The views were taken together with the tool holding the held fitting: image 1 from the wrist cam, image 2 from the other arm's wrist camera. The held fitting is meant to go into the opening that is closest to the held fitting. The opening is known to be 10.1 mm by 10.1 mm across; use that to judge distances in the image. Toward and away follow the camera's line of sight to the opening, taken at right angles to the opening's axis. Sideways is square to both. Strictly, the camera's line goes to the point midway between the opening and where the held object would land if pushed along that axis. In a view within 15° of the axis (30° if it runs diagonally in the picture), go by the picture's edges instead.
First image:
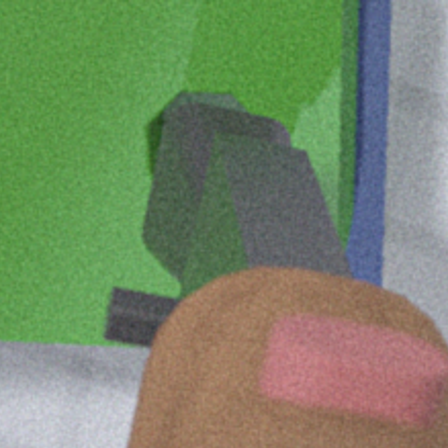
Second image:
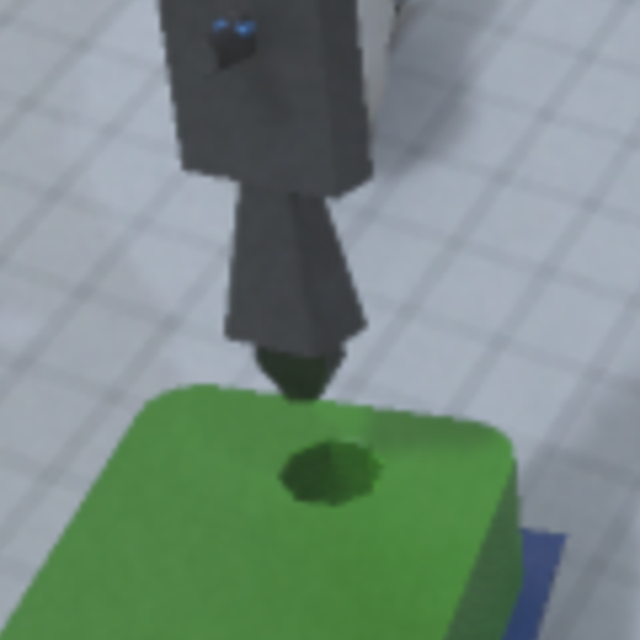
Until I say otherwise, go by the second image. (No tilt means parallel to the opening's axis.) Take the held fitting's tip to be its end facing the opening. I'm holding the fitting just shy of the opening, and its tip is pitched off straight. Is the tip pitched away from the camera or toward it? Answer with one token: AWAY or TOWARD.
TOWARD

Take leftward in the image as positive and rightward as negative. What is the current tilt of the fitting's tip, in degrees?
2.0°

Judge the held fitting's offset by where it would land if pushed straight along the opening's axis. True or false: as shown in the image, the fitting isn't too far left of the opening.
False

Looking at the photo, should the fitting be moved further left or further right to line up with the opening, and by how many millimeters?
Further right, 1.6 mm

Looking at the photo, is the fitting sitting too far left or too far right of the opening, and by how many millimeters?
Too far left, 1.6 mm

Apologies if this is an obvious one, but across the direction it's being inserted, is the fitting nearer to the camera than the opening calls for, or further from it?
further

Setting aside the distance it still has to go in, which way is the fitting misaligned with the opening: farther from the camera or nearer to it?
Farther

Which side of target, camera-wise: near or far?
Far.
